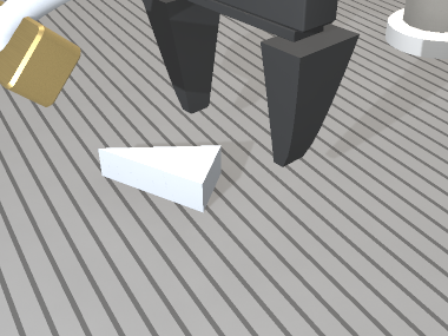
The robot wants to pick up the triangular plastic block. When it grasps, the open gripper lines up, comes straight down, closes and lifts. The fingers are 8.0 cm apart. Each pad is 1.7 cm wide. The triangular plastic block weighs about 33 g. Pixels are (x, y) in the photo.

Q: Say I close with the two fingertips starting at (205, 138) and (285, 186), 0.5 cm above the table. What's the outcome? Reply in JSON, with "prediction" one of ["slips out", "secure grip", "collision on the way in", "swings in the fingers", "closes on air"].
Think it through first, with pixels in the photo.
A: Way in: clear.
Between the pads: nothing. They close 0.7 cm to the side of it.
Answer: {"prediction": "closes on air"}
